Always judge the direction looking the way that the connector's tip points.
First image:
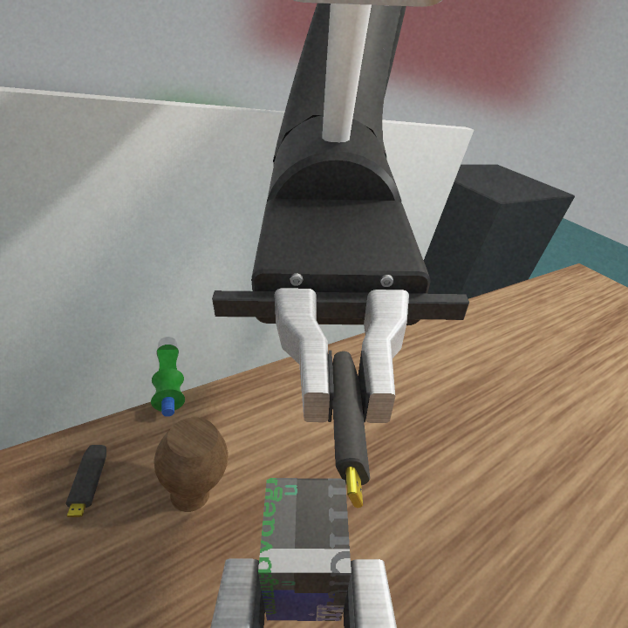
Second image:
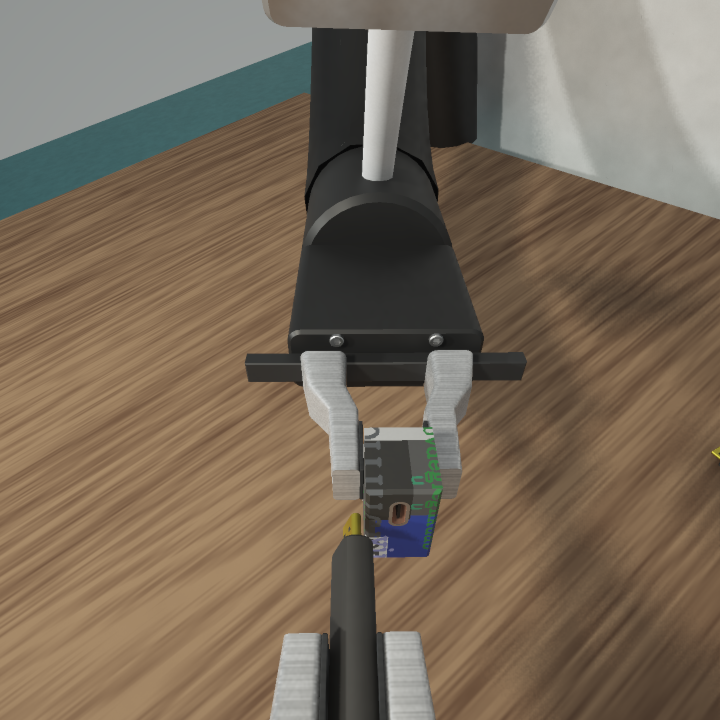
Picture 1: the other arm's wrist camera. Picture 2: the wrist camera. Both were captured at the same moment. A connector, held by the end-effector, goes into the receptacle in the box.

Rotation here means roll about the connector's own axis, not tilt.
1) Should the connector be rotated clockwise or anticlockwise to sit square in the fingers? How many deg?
19° anticlockwise
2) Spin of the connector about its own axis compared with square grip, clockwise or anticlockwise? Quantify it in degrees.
19° clockwise
